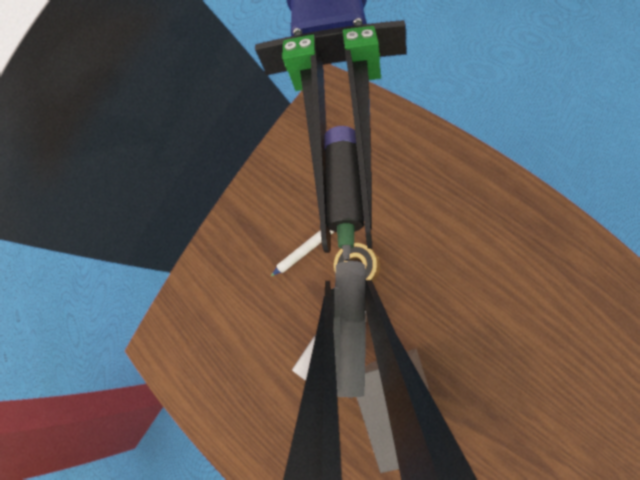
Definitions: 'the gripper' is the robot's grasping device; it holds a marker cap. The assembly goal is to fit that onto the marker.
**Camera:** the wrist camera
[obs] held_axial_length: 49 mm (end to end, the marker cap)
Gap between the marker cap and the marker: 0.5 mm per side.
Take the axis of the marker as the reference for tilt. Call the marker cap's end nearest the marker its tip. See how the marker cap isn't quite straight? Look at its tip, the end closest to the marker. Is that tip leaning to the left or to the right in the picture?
Right
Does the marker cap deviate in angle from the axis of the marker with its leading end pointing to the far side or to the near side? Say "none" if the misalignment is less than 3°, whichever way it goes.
none
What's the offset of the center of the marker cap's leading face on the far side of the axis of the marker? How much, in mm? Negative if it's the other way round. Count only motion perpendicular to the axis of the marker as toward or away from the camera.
-0.1
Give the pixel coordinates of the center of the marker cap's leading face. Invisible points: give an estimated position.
(350, 264)
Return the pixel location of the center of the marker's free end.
(346, 260)
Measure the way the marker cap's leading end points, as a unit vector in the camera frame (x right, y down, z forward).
[0.03, -0.95, 0.32]
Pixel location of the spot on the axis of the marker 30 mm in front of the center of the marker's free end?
(348, 338)
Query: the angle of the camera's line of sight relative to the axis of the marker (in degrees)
72.8°
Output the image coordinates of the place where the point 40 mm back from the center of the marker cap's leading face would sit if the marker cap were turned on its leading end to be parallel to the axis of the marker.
(353, 370)
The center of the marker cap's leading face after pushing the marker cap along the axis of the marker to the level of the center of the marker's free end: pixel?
(350, 259)
